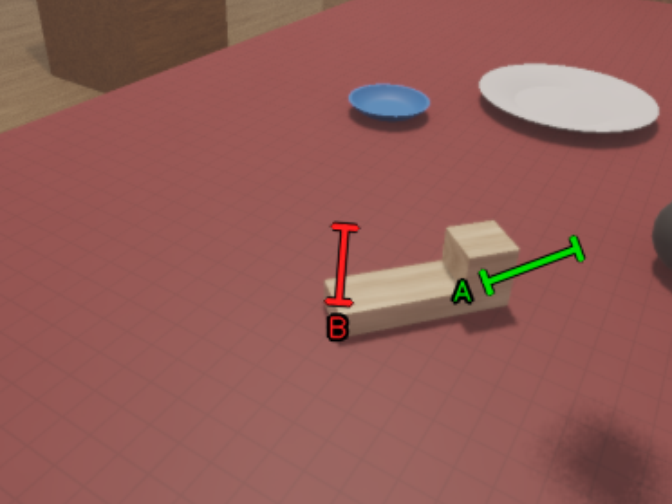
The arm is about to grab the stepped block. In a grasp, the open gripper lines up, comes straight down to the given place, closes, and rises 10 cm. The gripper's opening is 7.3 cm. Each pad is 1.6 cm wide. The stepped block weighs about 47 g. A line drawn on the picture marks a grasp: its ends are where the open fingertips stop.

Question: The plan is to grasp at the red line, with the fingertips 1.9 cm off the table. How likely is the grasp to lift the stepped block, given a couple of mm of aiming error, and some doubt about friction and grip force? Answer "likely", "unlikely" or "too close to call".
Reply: unlikely
